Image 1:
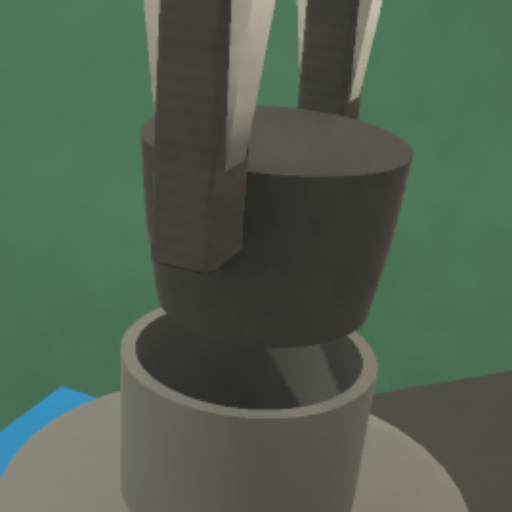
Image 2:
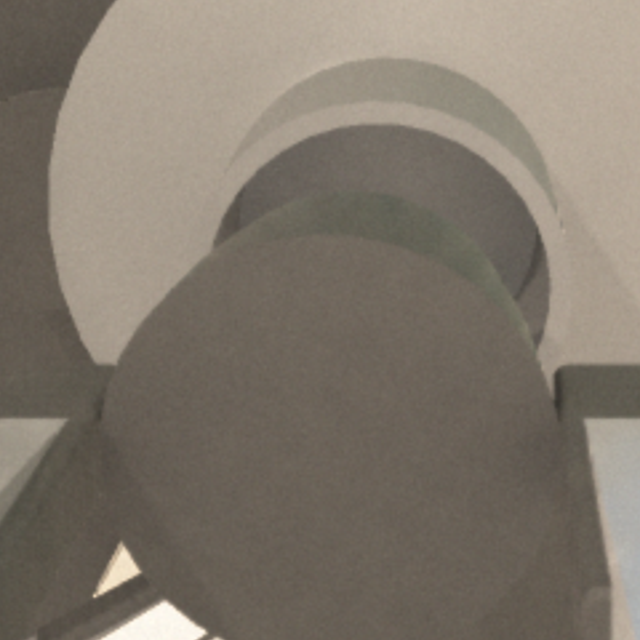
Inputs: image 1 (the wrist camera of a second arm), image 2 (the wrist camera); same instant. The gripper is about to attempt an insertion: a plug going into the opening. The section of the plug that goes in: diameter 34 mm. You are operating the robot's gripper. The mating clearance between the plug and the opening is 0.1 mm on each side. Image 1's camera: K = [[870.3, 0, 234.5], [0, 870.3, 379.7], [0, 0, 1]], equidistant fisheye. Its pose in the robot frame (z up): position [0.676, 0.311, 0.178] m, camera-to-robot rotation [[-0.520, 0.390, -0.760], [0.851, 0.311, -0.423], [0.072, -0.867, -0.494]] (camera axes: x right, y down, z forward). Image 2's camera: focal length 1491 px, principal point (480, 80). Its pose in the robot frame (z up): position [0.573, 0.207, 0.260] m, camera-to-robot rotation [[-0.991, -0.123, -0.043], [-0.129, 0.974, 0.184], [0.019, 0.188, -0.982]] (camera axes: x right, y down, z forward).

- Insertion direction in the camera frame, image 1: [-0.07, 0.87, 0.49]
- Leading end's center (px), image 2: (354, 347)
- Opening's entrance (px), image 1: (249, 349)
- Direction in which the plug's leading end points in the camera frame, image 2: [0.00, -0.19, 0.98]
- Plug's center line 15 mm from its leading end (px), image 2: (340, 412)
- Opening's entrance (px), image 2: (379, 290)
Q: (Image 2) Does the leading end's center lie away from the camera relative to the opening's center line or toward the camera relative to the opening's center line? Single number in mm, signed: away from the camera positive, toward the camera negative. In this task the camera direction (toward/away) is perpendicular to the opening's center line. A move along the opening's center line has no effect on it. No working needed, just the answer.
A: 2.4
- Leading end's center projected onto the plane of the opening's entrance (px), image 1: (257, 358)
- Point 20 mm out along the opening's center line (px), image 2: (368, 366)
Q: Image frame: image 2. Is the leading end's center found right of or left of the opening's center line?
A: Left
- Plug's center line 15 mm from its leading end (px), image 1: (272, 196)
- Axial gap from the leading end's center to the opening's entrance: 9.9 mm
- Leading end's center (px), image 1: (263, 296)
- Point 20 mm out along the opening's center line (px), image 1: (260, 223)
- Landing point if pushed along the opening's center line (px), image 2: (361, 311)
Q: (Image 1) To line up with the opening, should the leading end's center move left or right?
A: Left
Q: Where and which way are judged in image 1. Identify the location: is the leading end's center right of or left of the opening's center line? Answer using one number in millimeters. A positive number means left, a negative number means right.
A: -1.3
